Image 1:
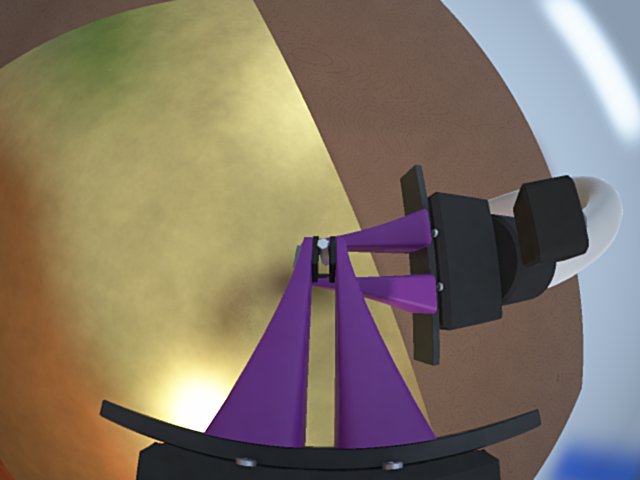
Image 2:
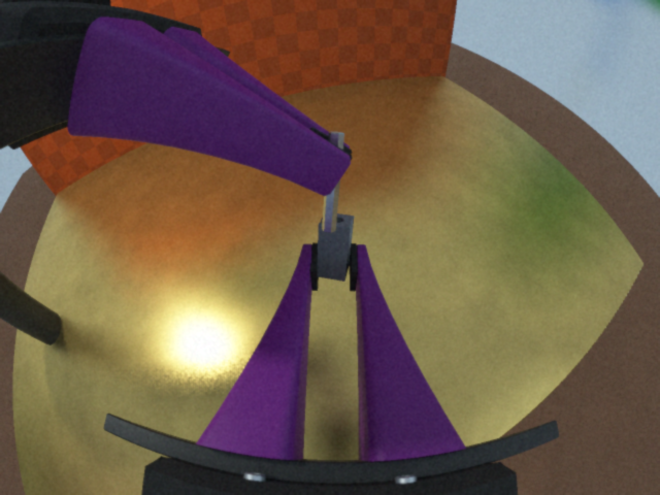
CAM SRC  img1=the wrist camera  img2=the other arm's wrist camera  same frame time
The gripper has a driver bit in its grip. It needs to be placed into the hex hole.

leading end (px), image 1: (326, 261)
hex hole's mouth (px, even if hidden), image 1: (305, 257)
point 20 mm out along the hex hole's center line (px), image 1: (301, 247)
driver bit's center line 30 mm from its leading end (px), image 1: (323, 244)
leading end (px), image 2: (328, 230)
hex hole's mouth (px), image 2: (337, 219)
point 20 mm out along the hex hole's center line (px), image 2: (340, 166)
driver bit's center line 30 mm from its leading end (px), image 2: (336, 138)
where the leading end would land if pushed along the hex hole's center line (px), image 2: (328, 232)
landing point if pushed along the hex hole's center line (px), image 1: (326, 261)

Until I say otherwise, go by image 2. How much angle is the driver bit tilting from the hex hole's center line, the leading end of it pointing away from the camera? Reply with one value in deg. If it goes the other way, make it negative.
-2

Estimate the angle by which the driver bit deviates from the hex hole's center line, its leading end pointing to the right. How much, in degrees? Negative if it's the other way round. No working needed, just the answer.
-1

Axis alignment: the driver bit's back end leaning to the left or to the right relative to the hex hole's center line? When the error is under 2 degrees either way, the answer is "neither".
neither

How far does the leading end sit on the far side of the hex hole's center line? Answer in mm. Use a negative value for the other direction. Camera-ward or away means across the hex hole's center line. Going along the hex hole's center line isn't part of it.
-10.5

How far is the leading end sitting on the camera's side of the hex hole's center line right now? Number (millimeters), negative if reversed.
10.5
